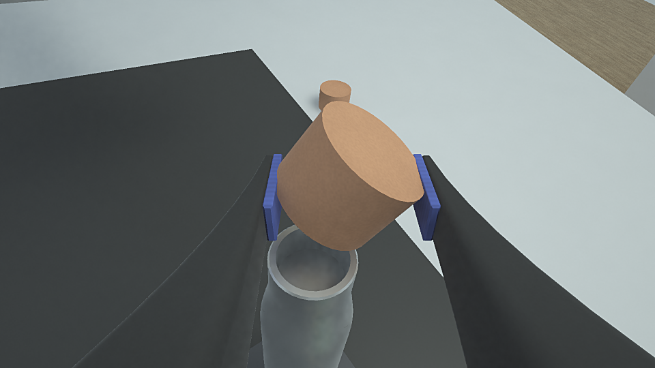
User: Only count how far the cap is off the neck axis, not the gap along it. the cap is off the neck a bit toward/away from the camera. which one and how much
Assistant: away, 9 mm
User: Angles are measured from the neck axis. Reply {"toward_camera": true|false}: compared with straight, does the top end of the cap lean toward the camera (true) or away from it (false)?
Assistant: {"toward_camera": false}
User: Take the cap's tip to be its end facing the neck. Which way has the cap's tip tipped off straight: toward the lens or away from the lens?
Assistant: Toward the lens, by 5.8°.
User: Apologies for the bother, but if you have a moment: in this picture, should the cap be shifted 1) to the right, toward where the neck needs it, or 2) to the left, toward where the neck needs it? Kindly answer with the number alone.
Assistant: 2
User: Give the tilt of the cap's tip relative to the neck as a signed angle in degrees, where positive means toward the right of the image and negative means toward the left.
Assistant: -29.2°
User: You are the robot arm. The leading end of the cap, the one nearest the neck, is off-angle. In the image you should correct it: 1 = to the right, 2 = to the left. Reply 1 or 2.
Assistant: 1
